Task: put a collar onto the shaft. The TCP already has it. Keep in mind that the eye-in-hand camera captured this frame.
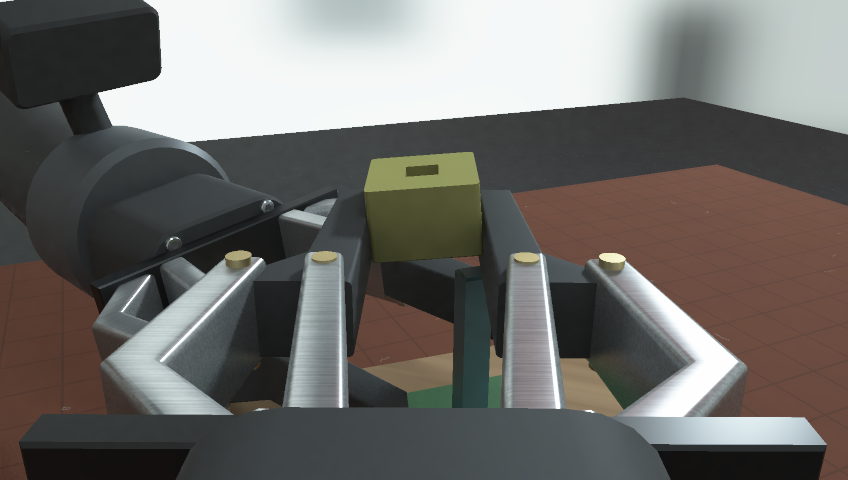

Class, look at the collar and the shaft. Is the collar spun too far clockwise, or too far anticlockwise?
clockwise
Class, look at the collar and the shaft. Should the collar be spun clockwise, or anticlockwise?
anticlockwise
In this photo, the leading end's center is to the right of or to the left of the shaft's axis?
Left
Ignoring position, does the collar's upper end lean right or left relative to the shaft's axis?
Left
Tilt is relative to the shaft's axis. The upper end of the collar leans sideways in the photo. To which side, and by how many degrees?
Left, 5°
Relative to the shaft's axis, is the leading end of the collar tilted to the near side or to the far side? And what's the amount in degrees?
Far side, 2°
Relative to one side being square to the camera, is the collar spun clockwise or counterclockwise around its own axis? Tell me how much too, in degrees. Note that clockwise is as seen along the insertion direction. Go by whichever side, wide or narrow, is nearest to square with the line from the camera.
Clockwise, 2°
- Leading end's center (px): (427, 238)
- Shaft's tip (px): (473, 271)
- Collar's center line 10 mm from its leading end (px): (424, 198)
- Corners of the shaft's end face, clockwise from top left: (458, 268), (480, 265), (489, 274), (467, 277)
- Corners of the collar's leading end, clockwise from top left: (378, 223), (476, 215), (483, 256), (371, 264)
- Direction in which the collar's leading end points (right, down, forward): [0.08, 0.92, 0.38]
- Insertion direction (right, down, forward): [-0.01, 0.94, 0.35]
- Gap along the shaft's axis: 8.0 mm
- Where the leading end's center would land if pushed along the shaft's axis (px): (427, 269)
